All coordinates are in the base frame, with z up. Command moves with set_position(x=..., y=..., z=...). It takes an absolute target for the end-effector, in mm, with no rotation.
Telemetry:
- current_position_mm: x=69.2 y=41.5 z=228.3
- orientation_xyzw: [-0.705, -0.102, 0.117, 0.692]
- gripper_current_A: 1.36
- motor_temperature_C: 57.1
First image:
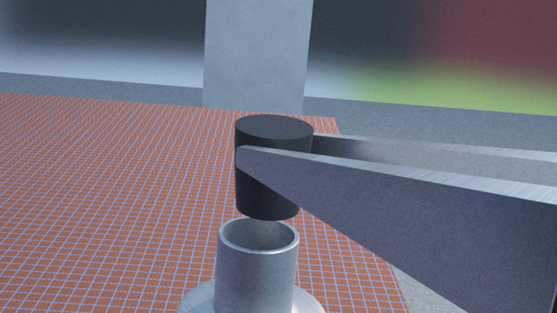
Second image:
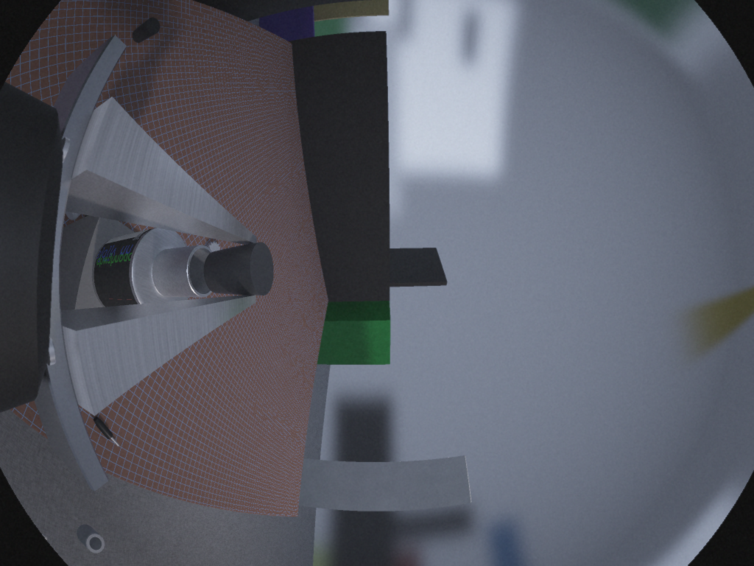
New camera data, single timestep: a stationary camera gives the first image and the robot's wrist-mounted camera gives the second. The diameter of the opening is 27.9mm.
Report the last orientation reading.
[-0.705, -0.102, 0.117, 0.692]

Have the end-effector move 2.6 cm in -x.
set_position(x=43.2, y=41.5, z=228.3)

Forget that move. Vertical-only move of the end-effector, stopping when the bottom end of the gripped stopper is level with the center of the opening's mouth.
set_position(x=69.2, y=41.5, z=216.6)
